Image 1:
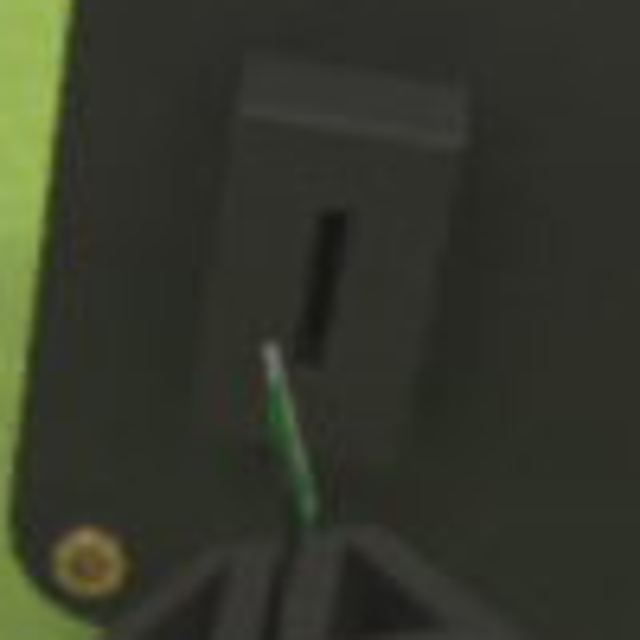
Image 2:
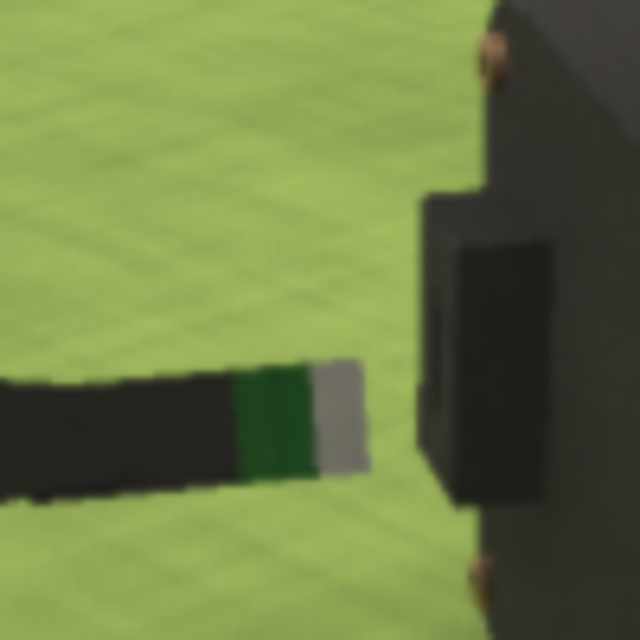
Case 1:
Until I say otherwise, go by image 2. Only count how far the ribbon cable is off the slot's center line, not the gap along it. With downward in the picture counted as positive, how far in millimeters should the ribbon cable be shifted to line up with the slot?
-4.1 mm
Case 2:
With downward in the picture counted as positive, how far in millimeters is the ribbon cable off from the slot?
+4.1 mm
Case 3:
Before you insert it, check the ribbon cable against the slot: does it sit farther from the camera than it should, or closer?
Farther
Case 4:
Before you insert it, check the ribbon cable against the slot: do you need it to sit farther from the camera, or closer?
Closer
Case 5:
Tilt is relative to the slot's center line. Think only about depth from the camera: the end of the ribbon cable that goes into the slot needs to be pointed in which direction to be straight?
Toward the camera
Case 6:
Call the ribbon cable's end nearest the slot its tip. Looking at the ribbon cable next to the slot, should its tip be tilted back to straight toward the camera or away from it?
Its tip should be tilted back toward the camera.
